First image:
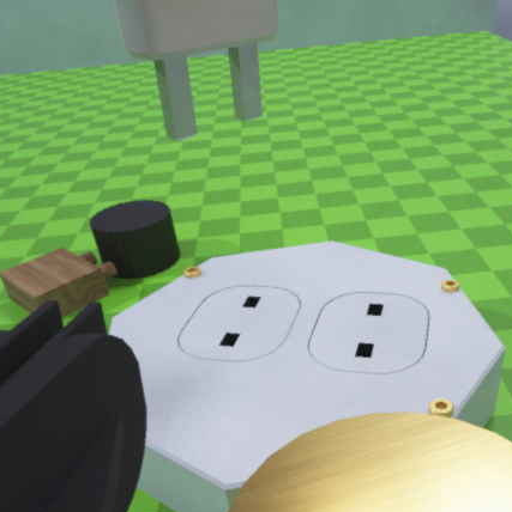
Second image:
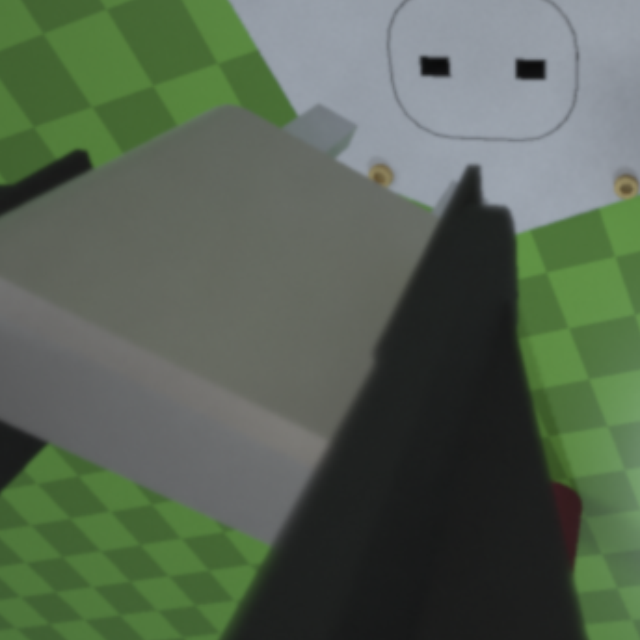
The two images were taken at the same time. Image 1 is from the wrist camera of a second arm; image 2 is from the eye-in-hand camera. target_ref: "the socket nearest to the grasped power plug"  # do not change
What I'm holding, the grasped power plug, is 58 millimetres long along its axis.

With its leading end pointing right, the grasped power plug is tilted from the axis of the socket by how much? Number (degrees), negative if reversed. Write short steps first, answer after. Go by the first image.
Leading end at (217, 127)
20 mm back along its center line: (206, 39)
If it were straight, that would be at (202, 39)
The difference has a component of 3.6 px right
At about 4.26 px/mm, that's 3.6 / 4.26 = 0.8 mm
Its tail end leans asin(0.8 / 20) = 2° that way, so its leading end points left
So: -2
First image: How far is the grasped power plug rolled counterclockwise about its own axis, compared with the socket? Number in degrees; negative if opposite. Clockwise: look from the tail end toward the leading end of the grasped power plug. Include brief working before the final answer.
Across its leading end, its midline runs from (172, 140) to (257, 116)
Matched to the socket, that would run from (196, 143) to (235, 113)
So it's rolled about 30° clockwise
So: -30
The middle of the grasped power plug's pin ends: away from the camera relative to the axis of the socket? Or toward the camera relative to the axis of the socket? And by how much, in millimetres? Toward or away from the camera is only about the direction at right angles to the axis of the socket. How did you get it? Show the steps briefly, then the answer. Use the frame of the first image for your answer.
The first image: leading end at (217, 127), socket at (241, 319)
The second image: leading end at (401, 162), socket at (482, 68)
Let g be the gap along the axis, d the offset away from the first image's camera, and s the offset to the right in the first image
s ≈ 2.4 mm
In the first image it looks 49.7 mm out along the axis: 0.84 g + 0.54 d = 49.7
In the second image it looks 18.4 mm out along the axis: 0.34 g + 0.82 d - 0.47 s = 18.4
Solving: g = 59.8 mm, d = -1.0 mm
So: toward, 1.0 mm
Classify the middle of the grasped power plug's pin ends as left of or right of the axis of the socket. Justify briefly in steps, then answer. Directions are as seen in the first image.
Leading end at (217, 127), socket at (241, 319)
Gap along the axis ≈ 59.4 mm
Pushed straight in, it lands at (249, 320)
Its miss has a component of 7.7 px right
Scale that way ≈ 3.14 px/mm
Offset = 7.7 / 3.14 = 2.5 mm
So: right
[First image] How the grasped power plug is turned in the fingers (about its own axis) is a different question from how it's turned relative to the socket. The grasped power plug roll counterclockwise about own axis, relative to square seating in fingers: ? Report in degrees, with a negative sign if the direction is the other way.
-30
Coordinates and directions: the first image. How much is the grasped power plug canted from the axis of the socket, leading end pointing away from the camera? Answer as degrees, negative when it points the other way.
0
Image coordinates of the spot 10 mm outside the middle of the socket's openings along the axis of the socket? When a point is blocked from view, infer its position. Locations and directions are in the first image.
(236, 293)
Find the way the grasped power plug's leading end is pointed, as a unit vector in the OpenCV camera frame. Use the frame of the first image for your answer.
[0.02, 0.80, 0.60]
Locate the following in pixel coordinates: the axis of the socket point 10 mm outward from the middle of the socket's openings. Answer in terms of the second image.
(473, 81)
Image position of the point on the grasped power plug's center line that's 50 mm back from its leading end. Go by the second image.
(210, 376)
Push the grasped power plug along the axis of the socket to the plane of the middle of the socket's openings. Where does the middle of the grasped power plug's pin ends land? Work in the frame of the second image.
(481, 56)
